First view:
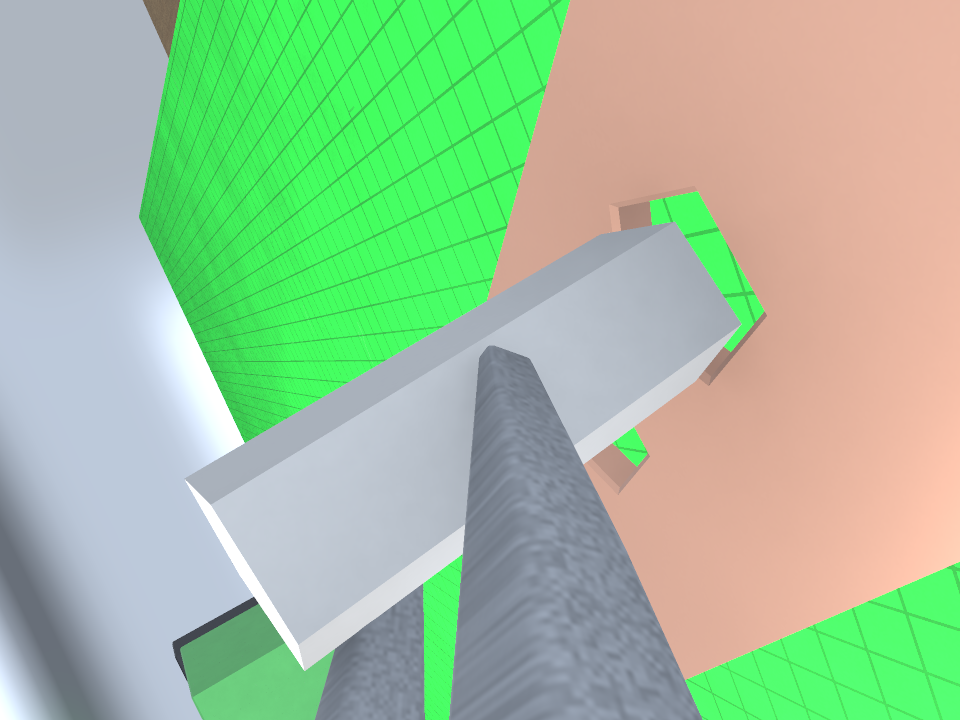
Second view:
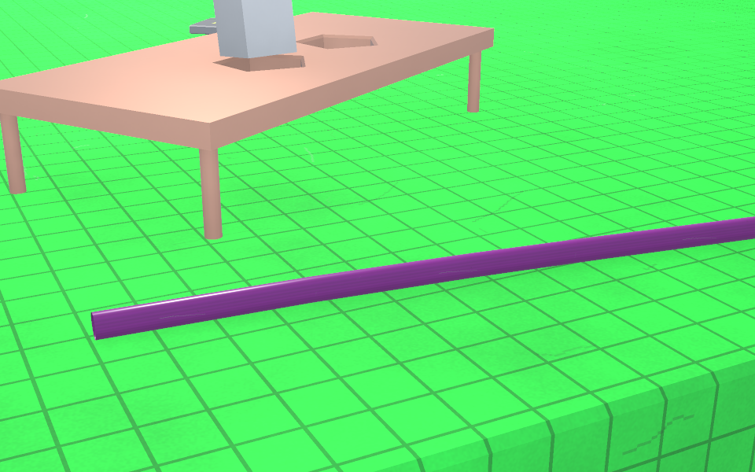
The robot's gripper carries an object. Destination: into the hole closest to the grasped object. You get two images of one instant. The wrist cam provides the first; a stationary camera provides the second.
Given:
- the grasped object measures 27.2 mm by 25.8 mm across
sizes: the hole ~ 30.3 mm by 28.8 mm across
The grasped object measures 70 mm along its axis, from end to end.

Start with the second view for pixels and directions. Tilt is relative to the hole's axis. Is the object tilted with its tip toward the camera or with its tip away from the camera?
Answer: It's tilted 4° with its tip toward the camera.
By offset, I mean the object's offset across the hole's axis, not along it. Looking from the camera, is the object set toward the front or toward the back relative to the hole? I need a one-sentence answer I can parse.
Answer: It is set toward the back.
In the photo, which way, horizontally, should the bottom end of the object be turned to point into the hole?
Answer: Left
